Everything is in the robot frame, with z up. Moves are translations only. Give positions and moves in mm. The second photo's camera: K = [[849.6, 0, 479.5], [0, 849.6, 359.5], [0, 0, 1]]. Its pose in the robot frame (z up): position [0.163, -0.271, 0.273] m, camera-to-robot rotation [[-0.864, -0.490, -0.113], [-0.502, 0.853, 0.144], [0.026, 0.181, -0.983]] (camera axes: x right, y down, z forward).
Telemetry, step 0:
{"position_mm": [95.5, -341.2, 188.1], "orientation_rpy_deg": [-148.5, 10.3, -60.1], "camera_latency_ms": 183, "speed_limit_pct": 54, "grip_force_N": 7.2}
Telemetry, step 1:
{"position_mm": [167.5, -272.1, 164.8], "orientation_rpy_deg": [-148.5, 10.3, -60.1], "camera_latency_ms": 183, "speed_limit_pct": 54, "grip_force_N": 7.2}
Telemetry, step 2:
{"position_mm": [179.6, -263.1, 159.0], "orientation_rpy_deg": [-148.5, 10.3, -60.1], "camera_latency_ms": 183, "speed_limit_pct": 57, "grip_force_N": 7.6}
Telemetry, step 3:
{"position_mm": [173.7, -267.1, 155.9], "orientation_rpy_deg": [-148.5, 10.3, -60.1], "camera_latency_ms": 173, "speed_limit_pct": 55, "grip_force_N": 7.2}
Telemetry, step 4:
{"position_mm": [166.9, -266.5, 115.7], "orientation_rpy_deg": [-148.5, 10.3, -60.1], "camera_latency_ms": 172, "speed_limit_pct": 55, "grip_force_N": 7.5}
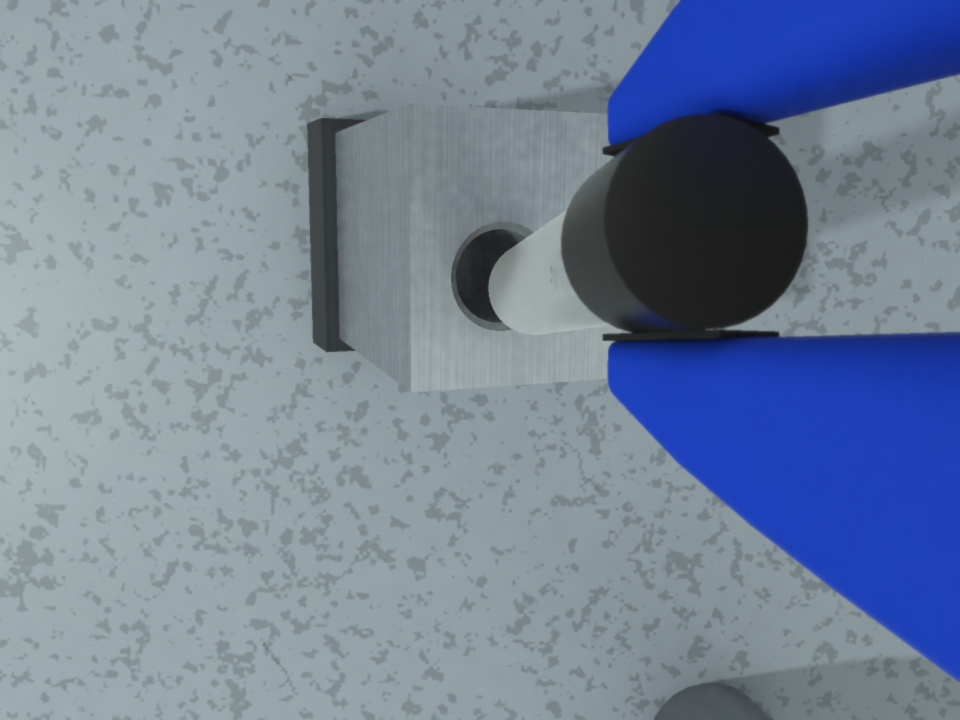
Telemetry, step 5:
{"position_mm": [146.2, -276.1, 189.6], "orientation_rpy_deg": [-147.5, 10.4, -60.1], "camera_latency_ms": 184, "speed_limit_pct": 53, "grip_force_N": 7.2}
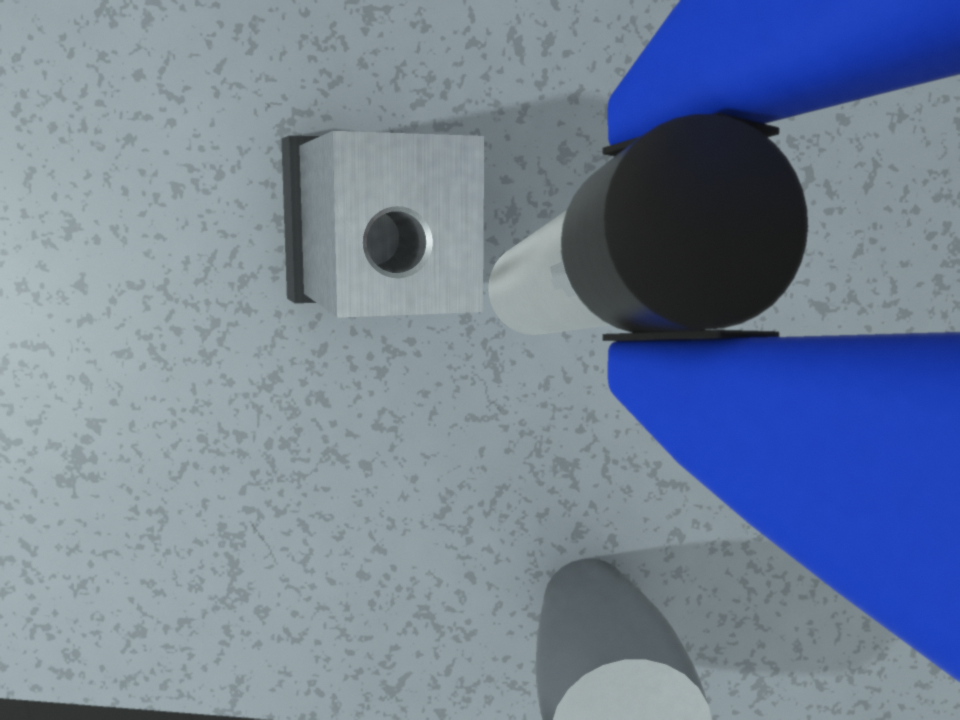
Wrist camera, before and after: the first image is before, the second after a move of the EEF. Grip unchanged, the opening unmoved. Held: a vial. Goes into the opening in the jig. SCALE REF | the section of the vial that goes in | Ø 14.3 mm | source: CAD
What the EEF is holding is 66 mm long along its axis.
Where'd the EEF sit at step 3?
[173.7, -267.1, 155.9]

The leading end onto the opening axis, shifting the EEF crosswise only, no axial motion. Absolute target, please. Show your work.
Now at [146.2, -276.1, 189.6]
Move by [2.5, -2.7, 0.3]
x: 146.2 + 2.5 = 148.7
y: -276.1 - 2.7 = -278.8
z: 189.6 + 0.3 = 189.9
=> [148.7, -278.8, 189.9]

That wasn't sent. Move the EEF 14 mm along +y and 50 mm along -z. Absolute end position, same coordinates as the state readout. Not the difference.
[146.2, -262.1, 139.6]
